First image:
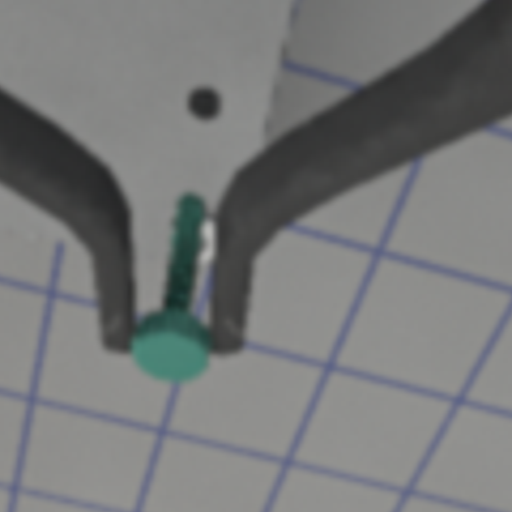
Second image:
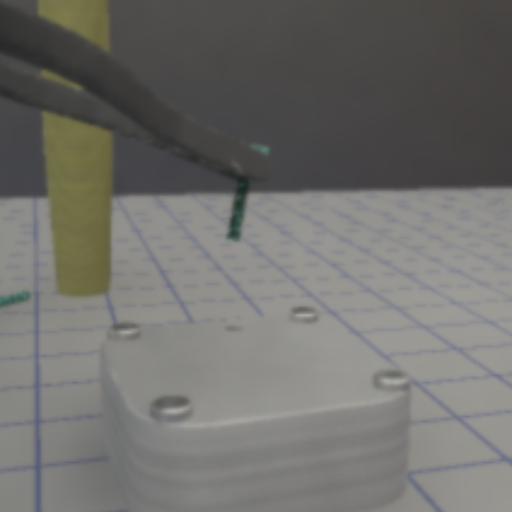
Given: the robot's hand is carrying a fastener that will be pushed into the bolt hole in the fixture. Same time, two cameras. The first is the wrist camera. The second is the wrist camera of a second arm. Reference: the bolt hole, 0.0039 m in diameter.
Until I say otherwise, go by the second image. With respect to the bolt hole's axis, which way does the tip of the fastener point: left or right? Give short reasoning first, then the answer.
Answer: Tip at (232, 240)
10 mm back along its center line: (242, 190)
If it were straight, that would be at (232, 190)
The difference has a component of 9.2 px right
At about 5.12 px/mm, that's 9.2 / 5.12 = 1.8 mm
Its rear end leans asin(1.8 / 10) = 10° that way, so its tip points left
So: left

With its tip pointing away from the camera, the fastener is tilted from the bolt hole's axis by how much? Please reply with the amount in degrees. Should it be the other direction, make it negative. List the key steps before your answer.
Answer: If it were straight, the fastener would be seen about 79° from end-on
It's seen about 82° from end-on
Its rear end leans 82 - 79 = 3° away from the camera, so its tip points toward the camera
So: -3

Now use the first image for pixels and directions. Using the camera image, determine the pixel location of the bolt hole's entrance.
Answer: (204, 103)

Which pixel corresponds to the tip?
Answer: (191, 203)

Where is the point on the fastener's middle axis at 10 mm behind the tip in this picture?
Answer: (180, 281)

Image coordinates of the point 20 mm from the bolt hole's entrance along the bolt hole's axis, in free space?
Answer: (189, 215)

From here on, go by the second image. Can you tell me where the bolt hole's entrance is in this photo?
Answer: (233, 328)

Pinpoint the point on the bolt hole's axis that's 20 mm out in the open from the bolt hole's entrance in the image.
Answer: (233, 231)

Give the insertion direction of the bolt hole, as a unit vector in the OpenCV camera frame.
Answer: [-0.03, 0.98, 0.21]

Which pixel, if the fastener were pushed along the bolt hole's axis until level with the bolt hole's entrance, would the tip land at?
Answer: (232, 328)

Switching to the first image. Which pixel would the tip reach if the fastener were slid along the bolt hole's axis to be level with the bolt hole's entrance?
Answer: (205, 102)
